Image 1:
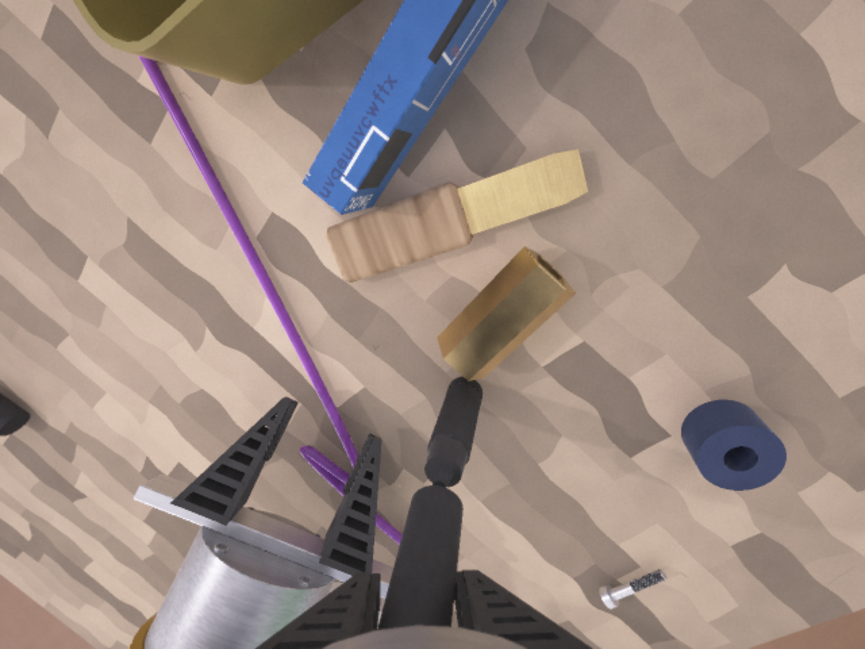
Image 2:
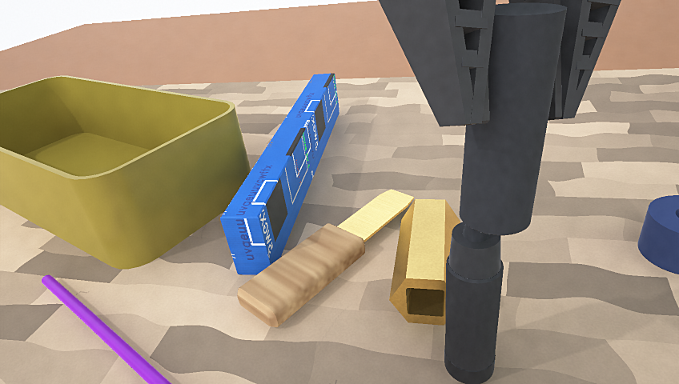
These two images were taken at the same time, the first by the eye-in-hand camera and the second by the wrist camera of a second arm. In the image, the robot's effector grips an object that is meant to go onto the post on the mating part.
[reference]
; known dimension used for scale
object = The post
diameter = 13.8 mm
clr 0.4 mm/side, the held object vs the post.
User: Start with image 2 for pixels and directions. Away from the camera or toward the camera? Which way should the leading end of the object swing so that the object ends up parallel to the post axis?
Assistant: Away
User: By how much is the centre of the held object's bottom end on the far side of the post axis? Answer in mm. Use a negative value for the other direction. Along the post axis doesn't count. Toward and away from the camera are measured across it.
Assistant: -4.2
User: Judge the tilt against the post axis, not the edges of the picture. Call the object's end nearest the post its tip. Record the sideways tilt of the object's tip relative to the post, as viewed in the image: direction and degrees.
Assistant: Left, 2.0°
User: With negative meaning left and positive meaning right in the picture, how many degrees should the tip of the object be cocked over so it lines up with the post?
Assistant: 2.0°
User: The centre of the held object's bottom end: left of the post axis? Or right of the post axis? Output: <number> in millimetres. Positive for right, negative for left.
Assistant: +4.1
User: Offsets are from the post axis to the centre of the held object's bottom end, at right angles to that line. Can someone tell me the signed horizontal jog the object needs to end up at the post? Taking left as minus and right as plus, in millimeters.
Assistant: -4.1 mm
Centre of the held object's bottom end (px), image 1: (437, 506)
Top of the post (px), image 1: (439, 486)
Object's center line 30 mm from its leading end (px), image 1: (420, 595)
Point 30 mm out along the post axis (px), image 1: (415, 570)
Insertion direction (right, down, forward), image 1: [0.21, -0.34, 0.92]
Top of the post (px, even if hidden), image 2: (477, 213)
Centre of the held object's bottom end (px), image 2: (494, 216)
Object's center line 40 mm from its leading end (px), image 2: (514, 48)
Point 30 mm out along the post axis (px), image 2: (483, 102)
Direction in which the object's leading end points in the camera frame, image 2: [0.07, 0.87, 0.49]
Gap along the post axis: 2.4 mm
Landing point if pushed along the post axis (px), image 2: (493, 224)
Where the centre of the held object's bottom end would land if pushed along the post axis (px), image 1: (438, 500)
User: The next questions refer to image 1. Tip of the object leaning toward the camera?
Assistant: No
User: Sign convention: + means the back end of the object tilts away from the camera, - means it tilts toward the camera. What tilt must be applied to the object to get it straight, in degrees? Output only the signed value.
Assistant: +1.7
